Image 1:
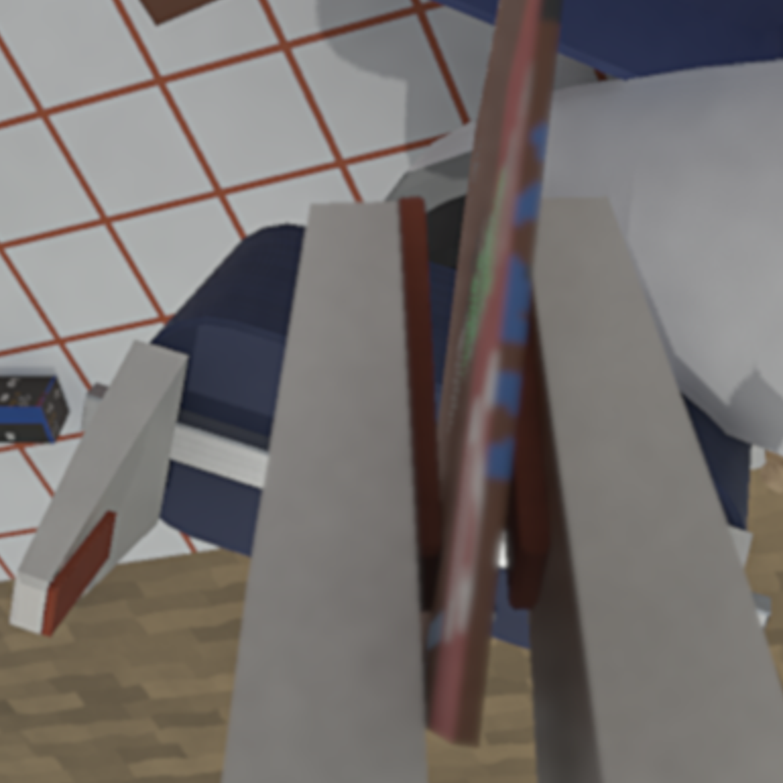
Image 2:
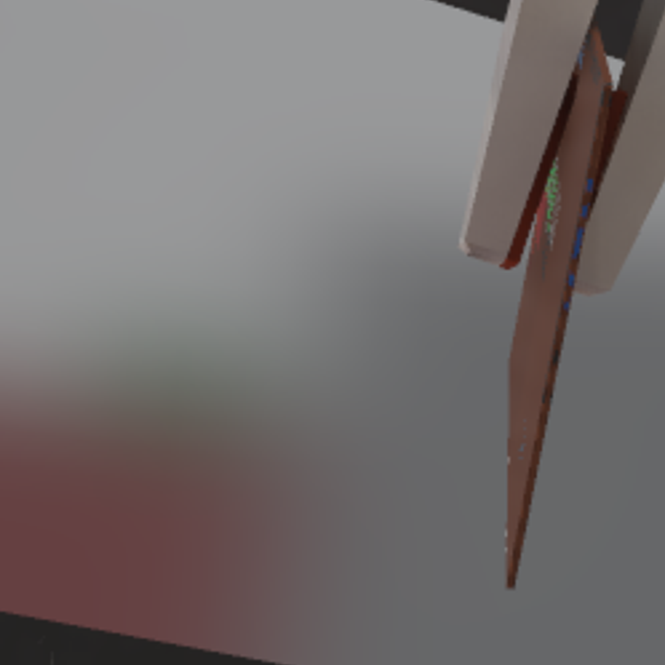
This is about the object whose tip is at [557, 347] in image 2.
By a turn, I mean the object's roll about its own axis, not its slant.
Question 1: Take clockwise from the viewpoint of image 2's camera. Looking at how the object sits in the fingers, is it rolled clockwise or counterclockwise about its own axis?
counterclockwise
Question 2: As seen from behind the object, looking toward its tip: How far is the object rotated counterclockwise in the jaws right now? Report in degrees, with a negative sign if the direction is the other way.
-9
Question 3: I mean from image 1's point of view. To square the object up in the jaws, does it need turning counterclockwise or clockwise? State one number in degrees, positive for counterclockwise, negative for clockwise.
+9
